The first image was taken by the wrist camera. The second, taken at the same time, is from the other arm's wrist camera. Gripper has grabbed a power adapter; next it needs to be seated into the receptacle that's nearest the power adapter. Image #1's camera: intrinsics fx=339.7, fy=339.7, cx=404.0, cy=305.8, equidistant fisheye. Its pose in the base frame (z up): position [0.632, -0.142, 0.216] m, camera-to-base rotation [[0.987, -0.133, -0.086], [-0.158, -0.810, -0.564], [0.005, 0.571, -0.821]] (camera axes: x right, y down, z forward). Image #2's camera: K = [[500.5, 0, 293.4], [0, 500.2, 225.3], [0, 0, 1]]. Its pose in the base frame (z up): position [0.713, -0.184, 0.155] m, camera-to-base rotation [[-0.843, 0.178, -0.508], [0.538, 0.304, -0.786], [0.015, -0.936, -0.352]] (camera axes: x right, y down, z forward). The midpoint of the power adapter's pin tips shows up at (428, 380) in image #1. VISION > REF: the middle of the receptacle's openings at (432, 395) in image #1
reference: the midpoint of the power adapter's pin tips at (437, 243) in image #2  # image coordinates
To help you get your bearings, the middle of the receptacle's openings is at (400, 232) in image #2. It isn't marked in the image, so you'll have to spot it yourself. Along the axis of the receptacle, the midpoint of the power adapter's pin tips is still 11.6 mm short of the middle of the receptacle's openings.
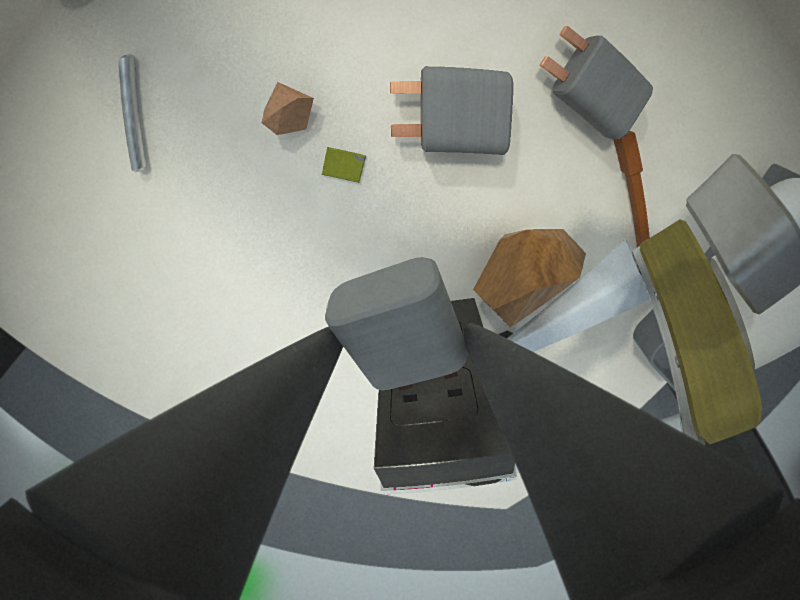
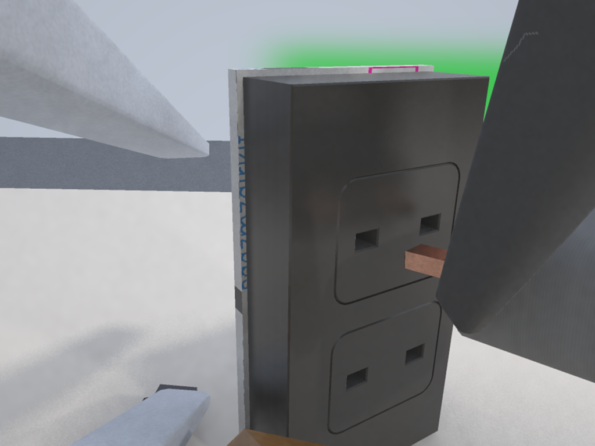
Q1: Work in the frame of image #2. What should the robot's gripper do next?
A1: Tilt the power adapter's back end 10 degrees down in the image and 8 degrees towards the camera, pivoting on its tip. Move the power adapter 1 mm down in the image. Then guide it straight in.
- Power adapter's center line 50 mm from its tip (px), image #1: (386, 302)
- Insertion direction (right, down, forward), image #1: [0.16, 0.81, 0.56]
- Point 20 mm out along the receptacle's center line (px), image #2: (462, 260)
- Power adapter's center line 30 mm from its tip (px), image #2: (573, 274)
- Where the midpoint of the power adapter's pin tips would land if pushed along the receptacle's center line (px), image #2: (402, 228)
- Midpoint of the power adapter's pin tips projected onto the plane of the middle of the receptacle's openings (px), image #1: (431, 396)

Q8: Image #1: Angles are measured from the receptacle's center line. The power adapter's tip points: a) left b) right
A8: b

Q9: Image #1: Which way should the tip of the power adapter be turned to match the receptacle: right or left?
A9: Left
